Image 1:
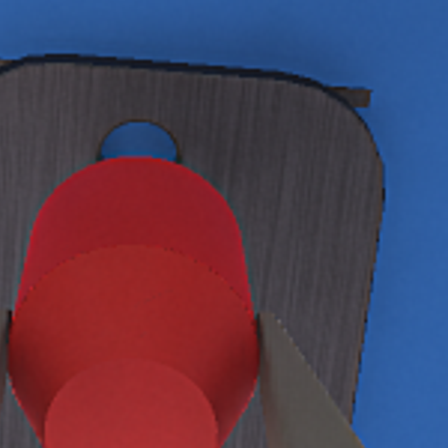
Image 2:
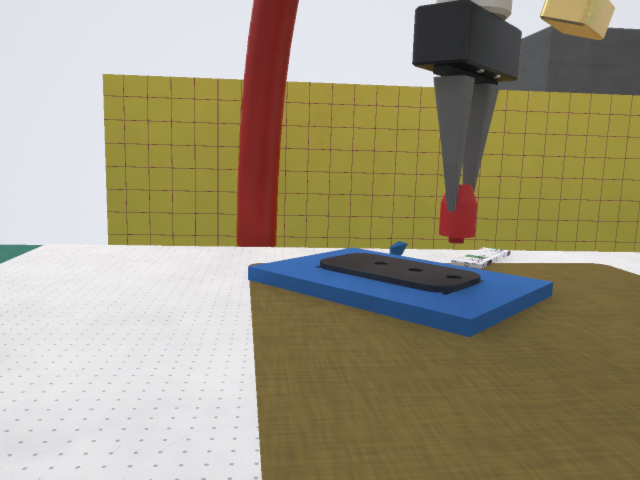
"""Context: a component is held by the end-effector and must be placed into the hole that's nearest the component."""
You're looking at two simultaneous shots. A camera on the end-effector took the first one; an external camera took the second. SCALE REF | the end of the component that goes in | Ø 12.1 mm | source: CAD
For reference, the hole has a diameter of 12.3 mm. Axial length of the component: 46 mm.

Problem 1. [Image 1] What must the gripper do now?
It's lined up and straight, so push it straight in.

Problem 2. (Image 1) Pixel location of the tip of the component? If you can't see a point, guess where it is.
(136, 236)

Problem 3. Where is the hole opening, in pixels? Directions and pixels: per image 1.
(138, 159)

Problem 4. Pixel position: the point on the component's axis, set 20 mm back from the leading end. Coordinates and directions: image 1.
(134, 308)

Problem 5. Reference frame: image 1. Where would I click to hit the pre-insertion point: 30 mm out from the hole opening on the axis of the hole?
(136, 242)

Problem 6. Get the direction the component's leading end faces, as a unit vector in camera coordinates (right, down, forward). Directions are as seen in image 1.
[0.02, -0.27, 0.96]

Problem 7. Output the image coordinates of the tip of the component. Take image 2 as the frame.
(456, 242)

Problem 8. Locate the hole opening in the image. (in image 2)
(453, 276)

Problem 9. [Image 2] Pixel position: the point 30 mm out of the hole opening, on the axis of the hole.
(456, 240)

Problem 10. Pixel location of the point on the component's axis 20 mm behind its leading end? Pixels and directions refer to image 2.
(457, 217)

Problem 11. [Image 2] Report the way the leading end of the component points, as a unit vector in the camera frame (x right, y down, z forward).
[-0.03, 0.99, 0.16]

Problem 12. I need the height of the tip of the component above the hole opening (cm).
2.8

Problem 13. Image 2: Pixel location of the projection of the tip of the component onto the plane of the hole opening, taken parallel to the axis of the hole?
(453, 276)

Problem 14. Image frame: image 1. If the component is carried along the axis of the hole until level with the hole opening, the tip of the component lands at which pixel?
(138, 159)
